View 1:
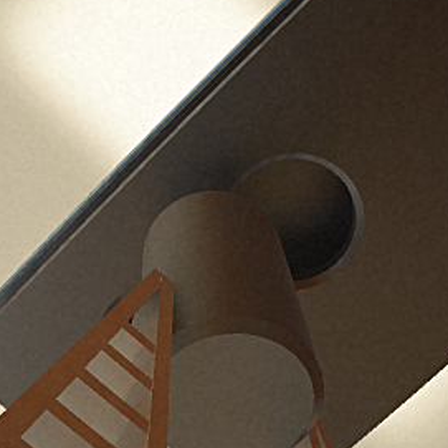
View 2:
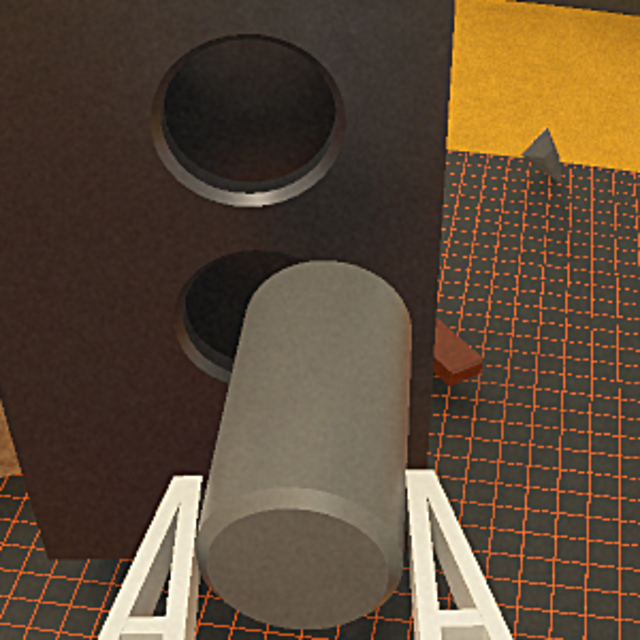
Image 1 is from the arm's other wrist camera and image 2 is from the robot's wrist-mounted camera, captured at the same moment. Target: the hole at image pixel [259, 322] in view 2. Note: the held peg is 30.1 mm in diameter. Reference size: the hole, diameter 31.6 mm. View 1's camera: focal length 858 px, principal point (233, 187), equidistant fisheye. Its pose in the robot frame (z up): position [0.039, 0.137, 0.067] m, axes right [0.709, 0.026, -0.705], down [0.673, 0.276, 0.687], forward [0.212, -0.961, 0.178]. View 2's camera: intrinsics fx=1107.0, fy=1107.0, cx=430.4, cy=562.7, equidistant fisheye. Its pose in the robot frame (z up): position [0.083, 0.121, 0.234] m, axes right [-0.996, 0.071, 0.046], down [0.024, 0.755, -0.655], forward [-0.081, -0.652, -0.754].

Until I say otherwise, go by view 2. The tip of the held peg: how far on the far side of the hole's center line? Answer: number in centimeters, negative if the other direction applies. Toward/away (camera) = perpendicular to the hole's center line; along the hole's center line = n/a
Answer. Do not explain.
-1.5
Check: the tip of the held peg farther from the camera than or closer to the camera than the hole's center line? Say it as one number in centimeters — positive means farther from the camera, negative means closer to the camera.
-1.5
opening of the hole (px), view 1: (293, 223)
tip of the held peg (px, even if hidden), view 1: (212, 252)
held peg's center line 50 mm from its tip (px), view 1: (228, 373)
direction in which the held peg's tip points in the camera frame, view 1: [-0.08, -0.34, 0.94]
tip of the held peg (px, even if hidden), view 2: (328, 324)
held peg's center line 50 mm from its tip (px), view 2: (302, 525)
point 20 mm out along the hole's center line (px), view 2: (255, 385)
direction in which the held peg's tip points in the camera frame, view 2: [0.01, -0.75, 0.66]
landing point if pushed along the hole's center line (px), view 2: (328, 264)
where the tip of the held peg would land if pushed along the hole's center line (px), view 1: (211, 223)
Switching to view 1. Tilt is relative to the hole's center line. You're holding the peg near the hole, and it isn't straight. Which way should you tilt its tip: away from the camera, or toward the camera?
away
